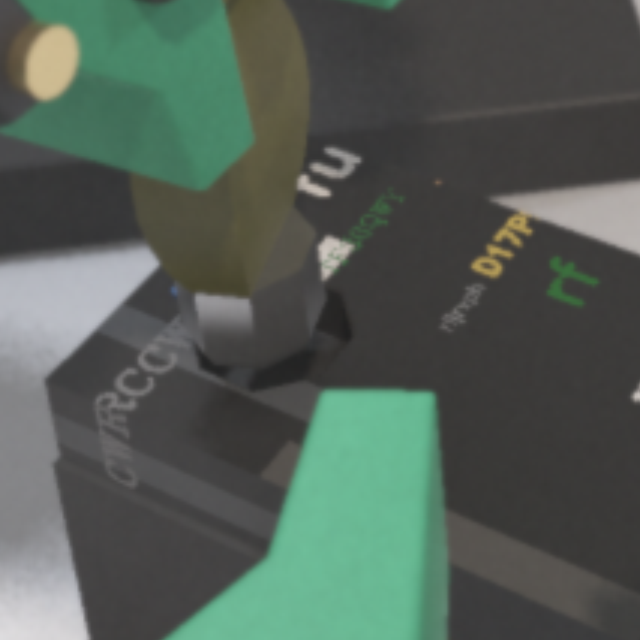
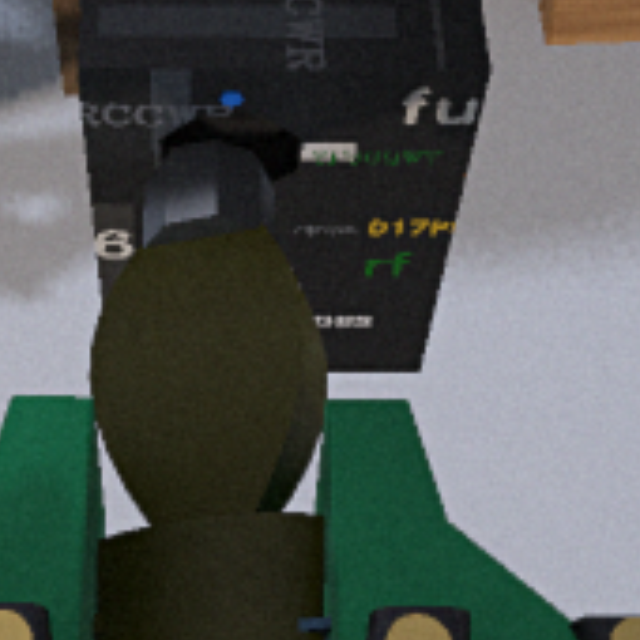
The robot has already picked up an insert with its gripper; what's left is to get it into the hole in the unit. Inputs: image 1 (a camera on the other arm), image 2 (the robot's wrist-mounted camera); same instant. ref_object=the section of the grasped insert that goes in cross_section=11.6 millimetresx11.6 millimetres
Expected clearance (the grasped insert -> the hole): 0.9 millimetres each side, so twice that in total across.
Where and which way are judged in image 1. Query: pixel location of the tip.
(256, 326)
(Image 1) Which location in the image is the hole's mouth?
(272, 328)
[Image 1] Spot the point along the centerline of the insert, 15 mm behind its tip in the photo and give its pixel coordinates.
(234, 191)
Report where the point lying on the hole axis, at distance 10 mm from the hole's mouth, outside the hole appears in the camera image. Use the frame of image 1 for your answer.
(262, 242)
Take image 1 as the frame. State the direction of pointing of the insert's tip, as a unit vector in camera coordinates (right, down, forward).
[0.06, 0.86, 0.50]
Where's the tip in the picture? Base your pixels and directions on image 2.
(209, 173)
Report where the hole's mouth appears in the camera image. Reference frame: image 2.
(230, 156)
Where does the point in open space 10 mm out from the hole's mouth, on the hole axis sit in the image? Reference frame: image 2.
(231, 244)
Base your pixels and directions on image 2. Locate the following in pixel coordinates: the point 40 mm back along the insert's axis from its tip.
(208, 583)
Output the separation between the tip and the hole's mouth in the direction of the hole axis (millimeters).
2.0 mm
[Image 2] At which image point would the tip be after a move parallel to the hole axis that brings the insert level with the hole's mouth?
(209, 156)
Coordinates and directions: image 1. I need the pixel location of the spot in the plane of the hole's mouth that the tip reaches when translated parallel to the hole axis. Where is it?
(259, 343)
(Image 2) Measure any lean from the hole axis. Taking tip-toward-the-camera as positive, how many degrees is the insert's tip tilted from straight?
-2 degrees
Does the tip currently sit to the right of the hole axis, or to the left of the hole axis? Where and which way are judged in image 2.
Left
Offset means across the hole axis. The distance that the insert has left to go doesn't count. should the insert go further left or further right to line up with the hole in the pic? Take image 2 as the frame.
further right
